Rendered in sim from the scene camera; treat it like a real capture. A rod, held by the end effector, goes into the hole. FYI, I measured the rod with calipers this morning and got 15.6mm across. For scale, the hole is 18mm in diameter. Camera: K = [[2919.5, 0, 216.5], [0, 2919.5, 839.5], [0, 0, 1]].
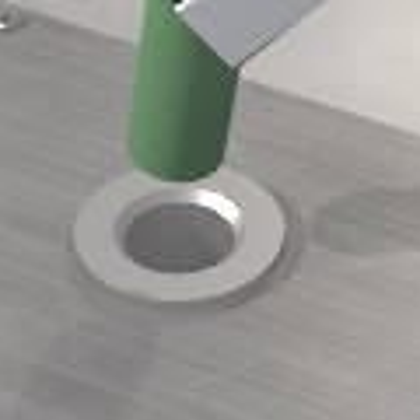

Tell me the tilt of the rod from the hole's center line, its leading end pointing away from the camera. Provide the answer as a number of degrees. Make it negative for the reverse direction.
+6

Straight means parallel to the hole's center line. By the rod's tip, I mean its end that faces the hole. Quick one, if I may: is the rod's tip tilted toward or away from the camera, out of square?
Away

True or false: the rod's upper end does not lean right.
false
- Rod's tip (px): x=174, y=156
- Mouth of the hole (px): x=179, y=230
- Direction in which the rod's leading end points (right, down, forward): [-0.13, 0.54, 0.83]
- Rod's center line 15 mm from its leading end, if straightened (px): x=170, y=77
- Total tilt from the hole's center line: 10 degrees
